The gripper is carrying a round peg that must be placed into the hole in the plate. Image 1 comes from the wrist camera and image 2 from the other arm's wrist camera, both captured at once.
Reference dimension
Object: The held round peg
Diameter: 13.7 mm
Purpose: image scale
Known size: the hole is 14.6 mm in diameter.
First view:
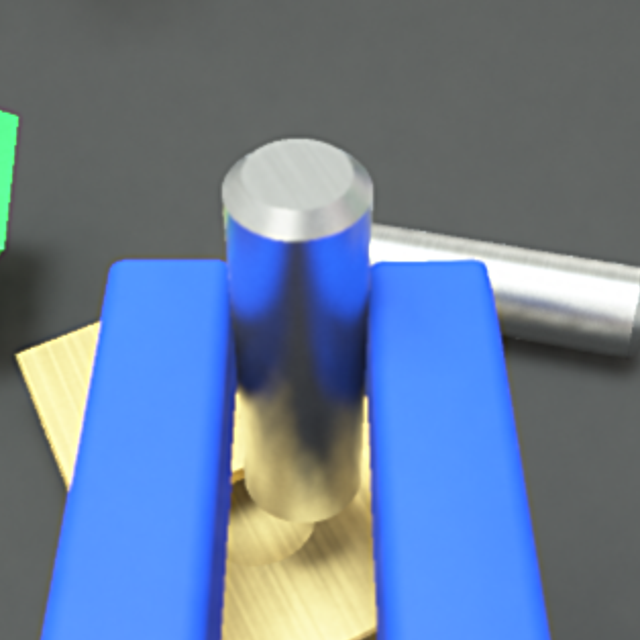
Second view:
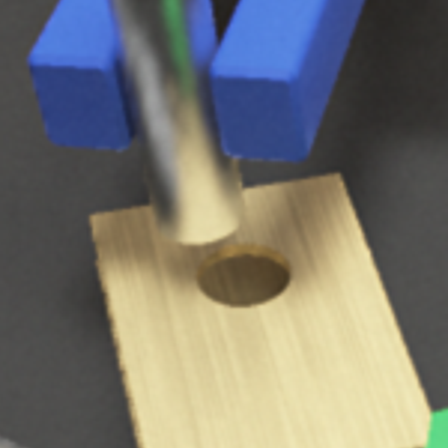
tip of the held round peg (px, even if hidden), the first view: (303, 481)
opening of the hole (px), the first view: (258, 513)
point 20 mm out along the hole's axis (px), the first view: (238, 411)
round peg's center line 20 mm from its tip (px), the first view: (301, 369)
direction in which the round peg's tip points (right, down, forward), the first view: [-0.01, 0.73, 0.68]
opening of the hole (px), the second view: (244, 275)
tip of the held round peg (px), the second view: (202, 223)
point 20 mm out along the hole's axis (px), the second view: (234, 172)
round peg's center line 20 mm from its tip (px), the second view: (181, 115)
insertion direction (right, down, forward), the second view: [-0.02, 0.70, 0.72]
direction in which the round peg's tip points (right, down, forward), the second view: [0.05, 0.70, 0.71]
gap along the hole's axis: 8.2 mm
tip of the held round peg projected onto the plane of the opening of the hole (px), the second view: (206, 263)
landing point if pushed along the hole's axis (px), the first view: (309, 520)

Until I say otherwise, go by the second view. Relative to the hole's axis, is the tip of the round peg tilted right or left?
right

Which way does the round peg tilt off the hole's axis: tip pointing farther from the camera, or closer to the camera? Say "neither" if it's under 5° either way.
neither

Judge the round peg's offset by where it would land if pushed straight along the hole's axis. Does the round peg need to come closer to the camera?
Yes.

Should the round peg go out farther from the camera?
No
